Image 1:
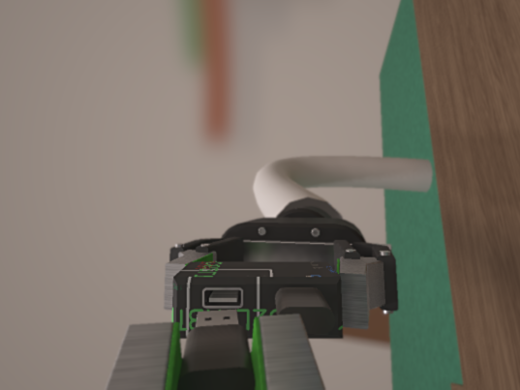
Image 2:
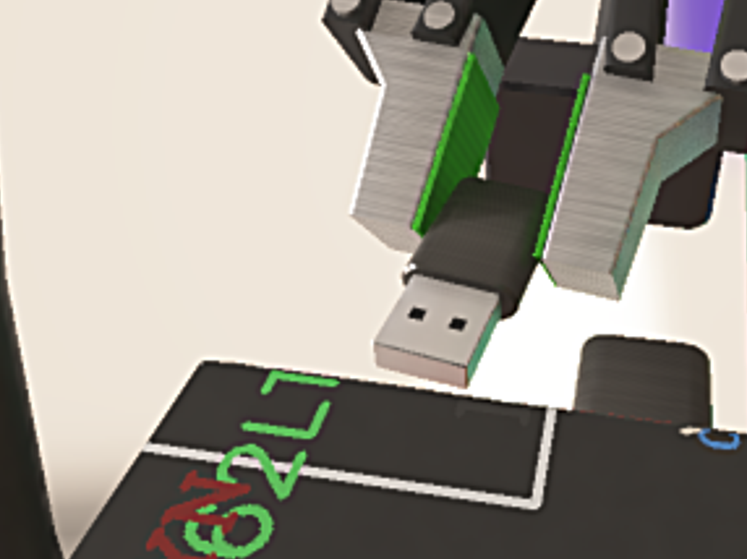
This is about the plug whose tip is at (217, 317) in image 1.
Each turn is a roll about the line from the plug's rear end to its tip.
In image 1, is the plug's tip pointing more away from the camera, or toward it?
away
